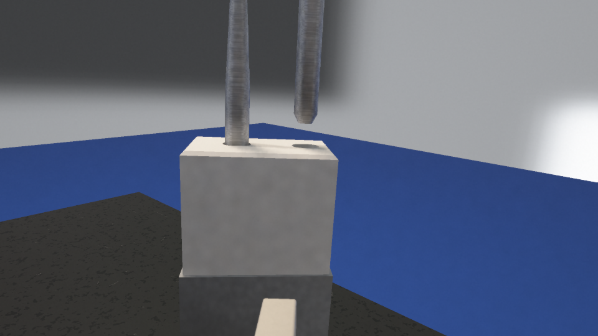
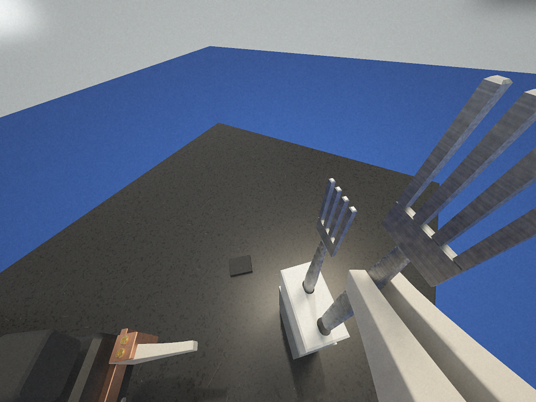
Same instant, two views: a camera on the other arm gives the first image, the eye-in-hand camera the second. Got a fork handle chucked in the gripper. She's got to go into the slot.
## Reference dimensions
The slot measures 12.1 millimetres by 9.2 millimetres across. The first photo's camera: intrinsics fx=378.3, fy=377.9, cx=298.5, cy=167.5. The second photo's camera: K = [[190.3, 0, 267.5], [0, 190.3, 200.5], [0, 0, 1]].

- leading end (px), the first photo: (305,122)
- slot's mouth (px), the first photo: (305,146)
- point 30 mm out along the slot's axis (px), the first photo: (309,75)
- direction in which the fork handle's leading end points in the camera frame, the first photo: [-0.05, 0.97, 0.25]
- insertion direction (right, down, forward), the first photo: [-0.05, 0.97, 0.25]
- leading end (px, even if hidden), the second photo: (326,322)
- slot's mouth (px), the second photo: (323,326)
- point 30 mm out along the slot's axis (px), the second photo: (332,319)
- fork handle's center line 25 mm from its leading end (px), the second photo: (334,316)
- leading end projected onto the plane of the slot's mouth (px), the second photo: (324,324)
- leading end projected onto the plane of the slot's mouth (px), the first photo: (303,145)
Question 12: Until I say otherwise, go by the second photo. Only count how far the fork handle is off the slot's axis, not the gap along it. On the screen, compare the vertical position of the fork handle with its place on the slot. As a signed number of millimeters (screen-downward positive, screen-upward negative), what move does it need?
+0.8 mm
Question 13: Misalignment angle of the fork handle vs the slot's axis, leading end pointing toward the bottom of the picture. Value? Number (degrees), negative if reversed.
0
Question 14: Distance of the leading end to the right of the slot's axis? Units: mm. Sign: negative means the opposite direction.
0.4
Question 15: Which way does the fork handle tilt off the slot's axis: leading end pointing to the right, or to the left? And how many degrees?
0 degrees
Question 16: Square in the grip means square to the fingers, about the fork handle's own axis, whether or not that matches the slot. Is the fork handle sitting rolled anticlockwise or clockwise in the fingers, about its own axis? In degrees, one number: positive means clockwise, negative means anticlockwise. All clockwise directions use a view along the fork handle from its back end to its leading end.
-17
